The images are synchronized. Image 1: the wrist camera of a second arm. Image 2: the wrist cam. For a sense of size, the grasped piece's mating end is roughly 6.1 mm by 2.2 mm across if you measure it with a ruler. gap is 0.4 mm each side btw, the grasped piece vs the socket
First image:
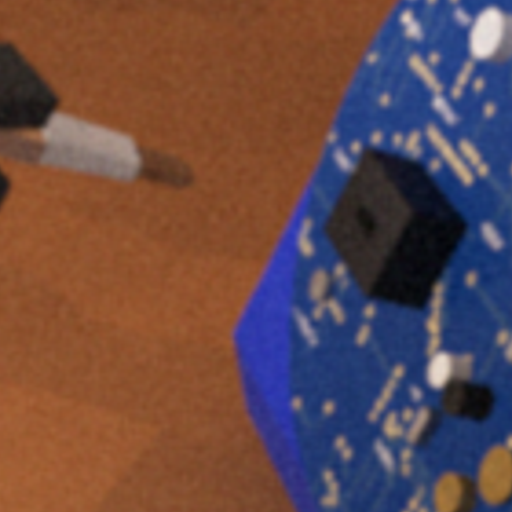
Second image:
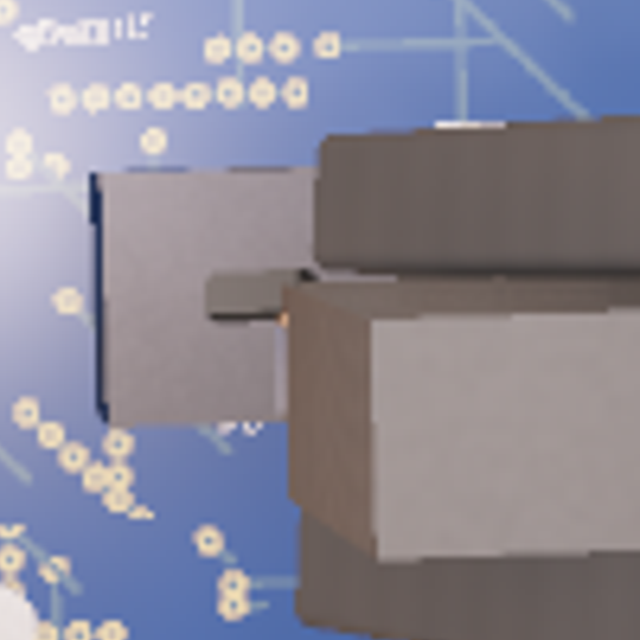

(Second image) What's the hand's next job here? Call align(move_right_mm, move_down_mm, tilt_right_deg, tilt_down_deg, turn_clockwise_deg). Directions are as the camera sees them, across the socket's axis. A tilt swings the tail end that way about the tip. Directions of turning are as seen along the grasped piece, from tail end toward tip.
align(-0.1, -0.1, 0, 0, 0)
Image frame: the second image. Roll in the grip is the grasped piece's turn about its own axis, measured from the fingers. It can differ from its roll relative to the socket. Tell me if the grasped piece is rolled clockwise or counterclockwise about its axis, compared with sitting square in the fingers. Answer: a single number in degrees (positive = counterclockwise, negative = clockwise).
+5
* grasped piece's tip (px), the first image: x=189, y=175
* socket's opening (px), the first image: x=365, y=220
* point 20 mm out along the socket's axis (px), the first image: x=248, y=189
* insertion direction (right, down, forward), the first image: [0.82, 0.27, 0.50]
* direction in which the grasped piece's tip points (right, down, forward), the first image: [0.82, 0.27, 0.50]
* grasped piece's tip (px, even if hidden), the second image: x=334, y=327
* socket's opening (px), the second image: x=262, y=295
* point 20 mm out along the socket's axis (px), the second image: x=307, y=314
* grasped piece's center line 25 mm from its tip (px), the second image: x=420, y=365
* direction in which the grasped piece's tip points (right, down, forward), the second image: [-0.05, -0.02, 1.00]
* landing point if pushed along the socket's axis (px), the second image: x=263, y=297
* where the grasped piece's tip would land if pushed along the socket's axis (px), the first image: x=365, y=221
